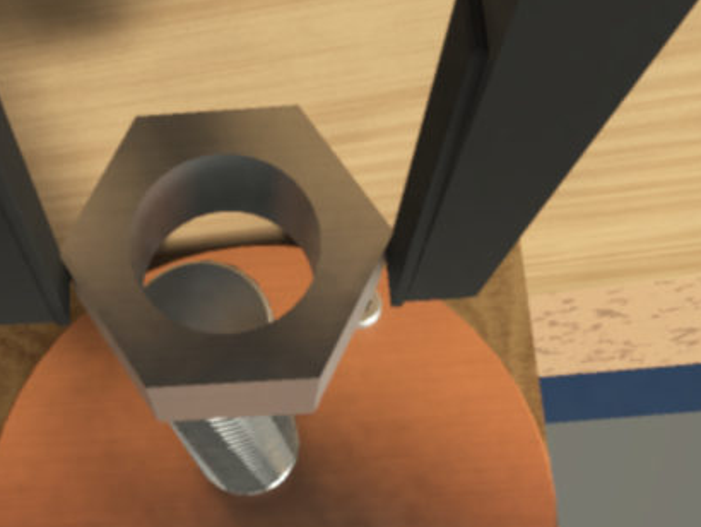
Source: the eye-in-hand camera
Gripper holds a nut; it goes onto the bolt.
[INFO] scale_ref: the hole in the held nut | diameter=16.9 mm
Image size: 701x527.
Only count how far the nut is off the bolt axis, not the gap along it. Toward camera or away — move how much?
1.3 mm toward the camera.
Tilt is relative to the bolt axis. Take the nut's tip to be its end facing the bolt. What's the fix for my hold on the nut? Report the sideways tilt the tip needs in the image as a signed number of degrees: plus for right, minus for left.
4°
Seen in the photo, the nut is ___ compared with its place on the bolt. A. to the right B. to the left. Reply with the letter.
A
